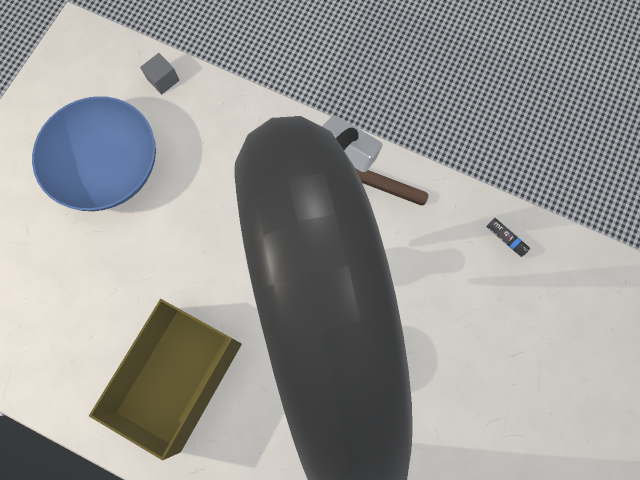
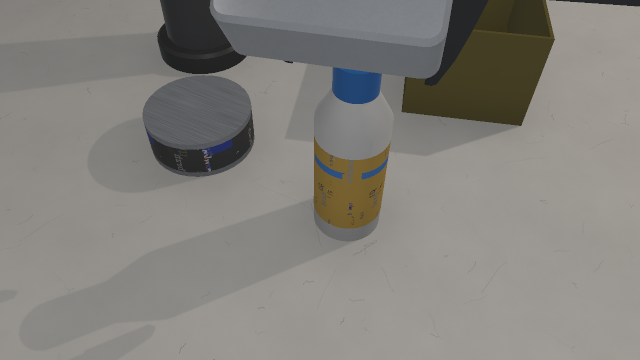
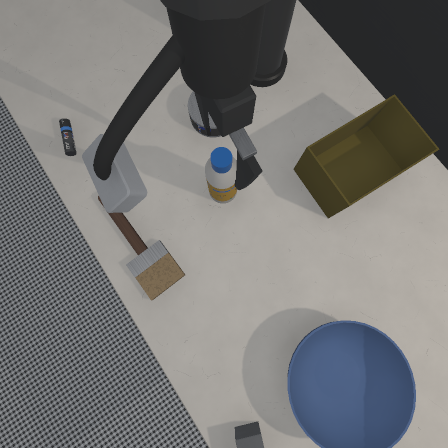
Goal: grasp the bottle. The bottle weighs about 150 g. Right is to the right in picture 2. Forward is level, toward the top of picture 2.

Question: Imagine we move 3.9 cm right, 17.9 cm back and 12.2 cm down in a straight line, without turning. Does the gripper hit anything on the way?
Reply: Yes.
